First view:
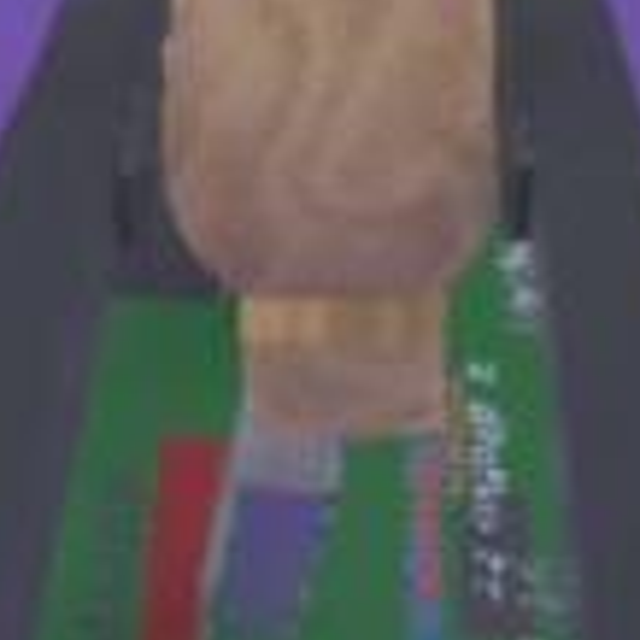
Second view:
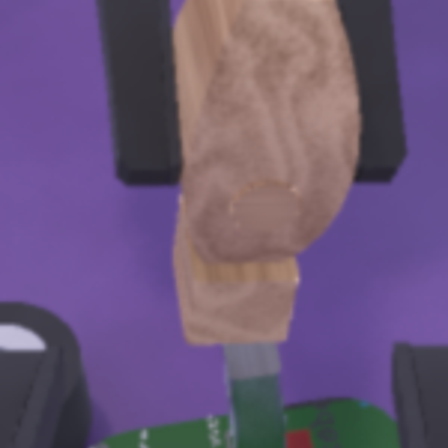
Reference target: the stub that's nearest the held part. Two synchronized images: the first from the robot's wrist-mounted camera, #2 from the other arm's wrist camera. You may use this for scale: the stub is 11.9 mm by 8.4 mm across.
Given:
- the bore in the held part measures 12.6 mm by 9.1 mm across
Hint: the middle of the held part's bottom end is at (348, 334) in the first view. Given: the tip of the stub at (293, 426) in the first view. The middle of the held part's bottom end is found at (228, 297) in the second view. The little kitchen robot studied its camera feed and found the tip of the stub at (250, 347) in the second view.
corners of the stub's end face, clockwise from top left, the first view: (249, 360), (343, 369), (340, 494), (241, 486)
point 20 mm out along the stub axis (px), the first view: (329, 289)
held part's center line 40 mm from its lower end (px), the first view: (333, 7)
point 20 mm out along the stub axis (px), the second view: (242, 261)
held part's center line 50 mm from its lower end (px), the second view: (271, 37)
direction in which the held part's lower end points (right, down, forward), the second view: [-0.15, 0.76, 0.63]
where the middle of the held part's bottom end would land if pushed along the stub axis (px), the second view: (234, 353)
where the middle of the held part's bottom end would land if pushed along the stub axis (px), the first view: (324, 422)

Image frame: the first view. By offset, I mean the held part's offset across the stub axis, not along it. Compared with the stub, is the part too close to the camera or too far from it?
Too far

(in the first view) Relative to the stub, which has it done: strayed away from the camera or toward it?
away

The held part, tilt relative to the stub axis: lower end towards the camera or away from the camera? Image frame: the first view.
away

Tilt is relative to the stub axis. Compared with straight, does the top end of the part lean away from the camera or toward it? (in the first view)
toward
